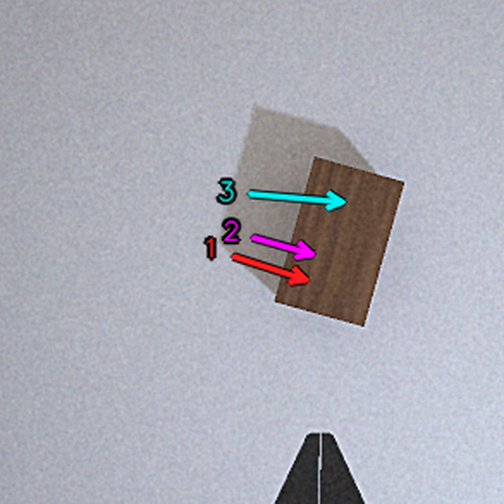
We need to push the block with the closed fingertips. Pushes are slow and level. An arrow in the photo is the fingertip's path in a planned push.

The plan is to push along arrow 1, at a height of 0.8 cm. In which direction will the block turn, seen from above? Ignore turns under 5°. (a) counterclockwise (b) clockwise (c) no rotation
a
